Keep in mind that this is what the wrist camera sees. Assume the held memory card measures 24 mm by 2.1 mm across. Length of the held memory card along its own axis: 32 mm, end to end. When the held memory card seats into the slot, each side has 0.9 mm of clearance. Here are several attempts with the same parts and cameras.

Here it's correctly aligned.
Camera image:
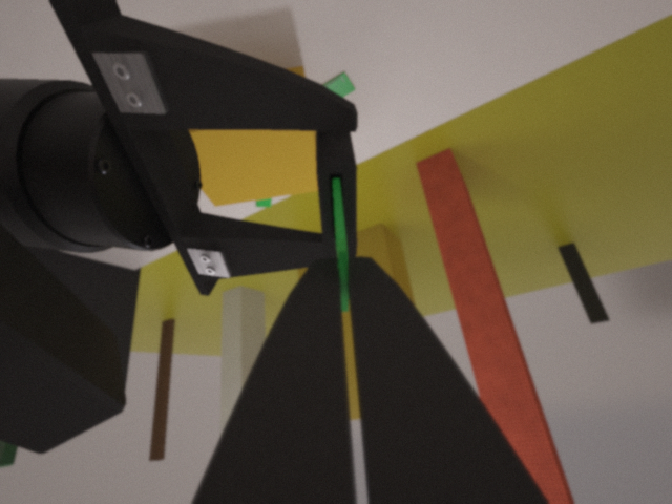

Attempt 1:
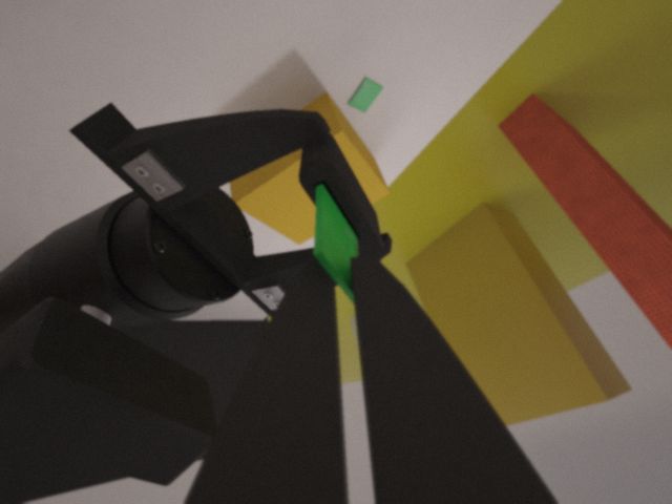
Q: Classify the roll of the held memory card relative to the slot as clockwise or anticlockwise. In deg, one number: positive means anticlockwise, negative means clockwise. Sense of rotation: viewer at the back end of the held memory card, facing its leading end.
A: 0
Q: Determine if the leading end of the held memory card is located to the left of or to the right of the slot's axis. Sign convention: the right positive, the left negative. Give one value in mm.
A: -0.2
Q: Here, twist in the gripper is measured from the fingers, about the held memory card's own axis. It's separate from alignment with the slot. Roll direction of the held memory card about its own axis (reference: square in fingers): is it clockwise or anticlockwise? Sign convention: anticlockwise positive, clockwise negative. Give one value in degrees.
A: 26

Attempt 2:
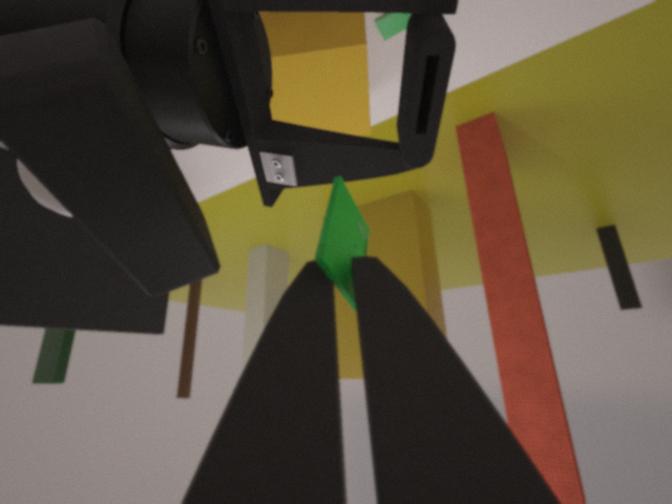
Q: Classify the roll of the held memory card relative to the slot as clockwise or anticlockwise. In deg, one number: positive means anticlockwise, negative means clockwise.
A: 23
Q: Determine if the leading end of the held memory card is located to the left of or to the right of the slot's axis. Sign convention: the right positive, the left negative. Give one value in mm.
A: -26.8
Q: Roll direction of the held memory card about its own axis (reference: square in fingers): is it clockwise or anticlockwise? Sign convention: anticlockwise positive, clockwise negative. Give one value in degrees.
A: 23

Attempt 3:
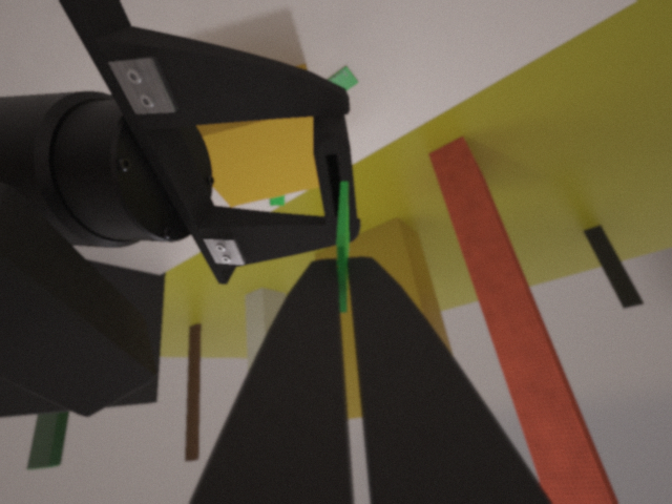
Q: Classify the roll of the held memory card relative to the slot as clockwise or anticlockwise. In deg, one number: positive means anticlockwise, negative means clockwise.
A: -5
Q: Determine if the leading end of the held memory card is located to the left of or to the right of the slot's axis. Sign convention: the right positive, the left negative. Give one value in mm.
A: 2.3
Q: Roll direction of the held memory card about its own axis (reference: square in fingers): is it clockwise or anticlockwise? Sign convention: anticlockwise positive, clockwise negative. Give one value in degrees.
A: 0
